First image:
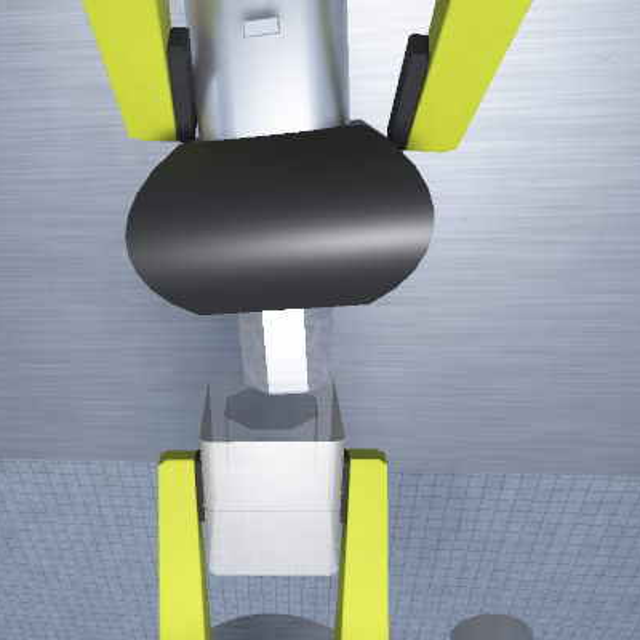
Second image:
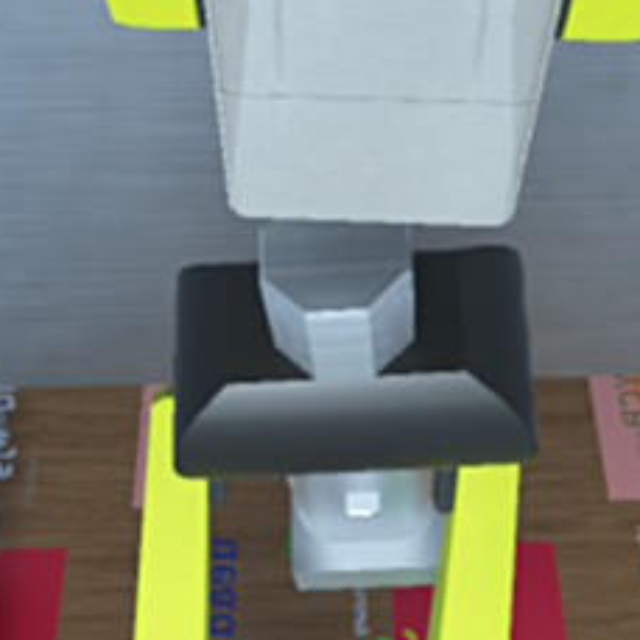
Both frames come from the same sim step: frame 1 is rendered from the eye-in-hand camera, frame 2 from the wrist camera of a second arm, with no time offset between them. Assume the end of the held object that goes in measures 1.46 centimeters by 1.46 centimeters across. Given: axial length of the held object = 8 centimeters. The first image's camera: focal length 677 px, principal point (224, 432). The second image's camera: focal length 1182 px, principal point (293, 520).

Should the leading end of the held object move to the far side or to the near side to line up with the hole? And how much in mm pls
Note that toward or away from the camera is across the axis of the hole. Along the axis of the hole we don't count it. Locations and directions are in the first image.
Far side, 8.0 mm
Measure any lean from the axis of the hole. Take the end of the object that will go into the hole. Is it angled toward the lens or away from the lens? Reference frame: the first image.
Toward the lens
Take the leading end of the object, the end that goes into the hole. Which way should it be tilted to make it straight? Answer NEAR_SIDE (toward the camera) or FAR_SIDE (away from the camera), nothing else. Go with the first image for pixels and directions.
FAR_SIDE
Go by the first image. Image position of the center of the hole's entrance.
(271, 406)
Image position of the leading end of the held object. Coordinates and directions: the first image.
(290, 376)
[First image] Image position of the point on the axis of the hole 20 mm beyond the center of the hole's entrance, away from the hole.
(270, 302)
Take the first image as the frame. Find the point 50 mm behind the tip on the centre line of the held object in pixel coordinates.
(267, 30)
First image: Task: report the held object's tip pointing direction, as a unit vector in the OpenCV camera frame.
[0.11, 0.89, 0.44]
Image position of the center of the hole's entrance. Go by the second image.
(375, 109)
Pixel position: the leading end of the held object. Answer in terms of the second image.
(334, 247)
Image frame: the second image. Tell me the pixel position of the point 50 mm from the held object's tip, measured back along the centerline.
(360, 446)
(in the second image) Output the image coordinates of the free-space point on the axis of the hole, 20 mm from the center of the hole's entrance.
(368, 242)
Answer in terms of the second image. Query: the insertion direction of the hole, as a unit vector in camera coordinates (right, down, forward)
[-0.03, -0.39, -0.92]
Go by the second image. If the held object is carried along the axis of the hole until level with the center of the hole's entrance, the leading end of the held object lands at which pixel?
(335, 179)
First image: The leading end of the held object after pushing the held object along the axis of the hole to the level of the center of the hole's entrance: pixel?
(290, 428)
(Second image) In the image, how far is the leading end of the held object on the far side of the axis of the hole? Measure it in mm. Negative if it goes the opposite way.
-8.0
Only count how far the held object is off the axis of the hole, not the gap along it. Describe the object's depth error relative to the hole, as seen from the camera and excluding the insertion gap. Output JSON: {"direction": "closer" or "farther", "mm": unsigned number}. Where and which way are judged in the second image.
{"direction": "closer", "mm": 8.0}
